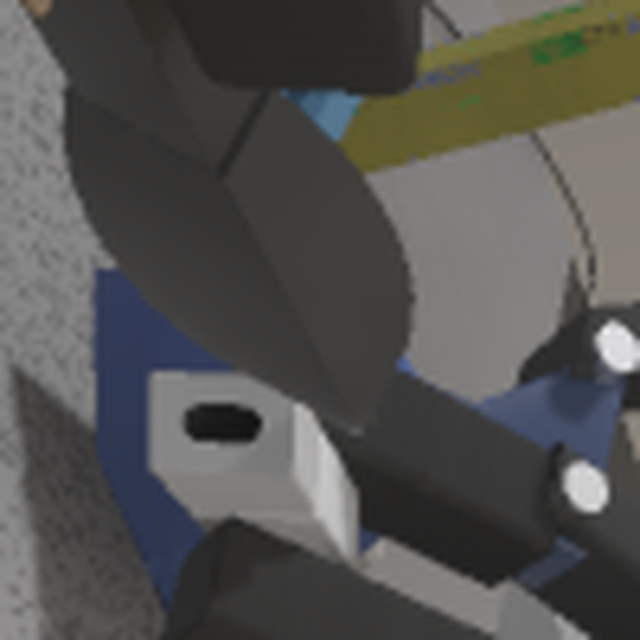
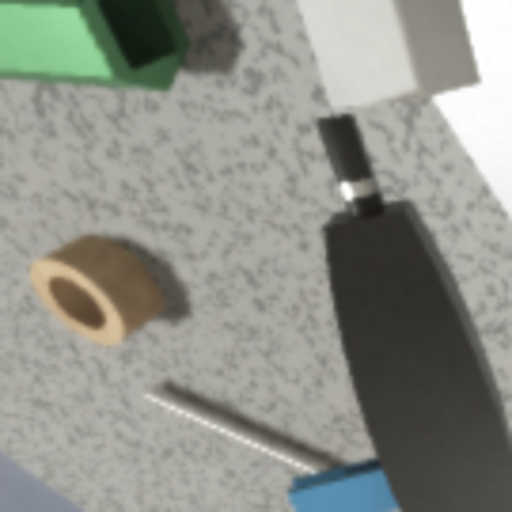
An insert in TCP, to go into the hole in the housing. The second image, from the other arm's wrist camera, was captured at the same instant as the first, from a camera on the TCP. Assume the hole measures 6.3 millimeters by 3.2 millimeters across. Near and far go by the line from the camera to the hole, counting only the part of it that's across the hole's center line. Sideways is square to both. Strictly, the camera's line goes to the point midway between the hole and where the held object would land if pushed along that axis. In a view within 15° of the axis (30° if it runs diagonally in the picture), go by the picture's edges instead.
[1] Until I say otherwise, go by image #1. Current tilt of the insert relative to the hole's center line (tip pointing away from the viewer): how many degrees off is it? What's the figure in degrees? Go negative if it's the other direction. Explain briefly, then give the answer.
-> Tip at [340, 409]
30 mm back along its center line: [233, 206]
If it were straight, that would be at [220, 180]
The difference has a component of 29.0 px toward the viewer
At about 16.63 px/mm, that's 29.0 / 16.63 = 1.7 mm
Its tail end leans asin(1.7 / 30) = 3° that way, so its tip points away from the viewer
Answer: 3

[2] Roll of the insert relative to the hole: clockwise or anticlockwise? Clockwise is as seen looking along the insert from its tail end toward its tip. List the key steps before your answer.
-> Across its tip, its midline runs from [333, 423] to [348, 395]
Matched to the hole, that would run from [340, 425] to [340, 393]
So it's rolled about 27° clockwise
Answer: Clockwise
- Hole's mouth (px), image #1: [222, 423]
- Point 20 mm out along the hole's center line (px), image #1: [126, 287]
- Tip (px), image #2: [334, 116]
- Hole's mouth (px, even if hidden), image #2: [411, 95]
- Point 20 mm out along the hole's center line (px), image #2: [480, 333]
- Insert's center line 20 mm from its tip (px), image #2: [427, 374]
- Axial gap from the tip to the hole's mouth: 0.3 mm
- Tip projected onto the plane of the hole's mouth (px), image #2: [333, 111]
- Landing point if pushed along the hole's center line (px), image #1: [341, 411]
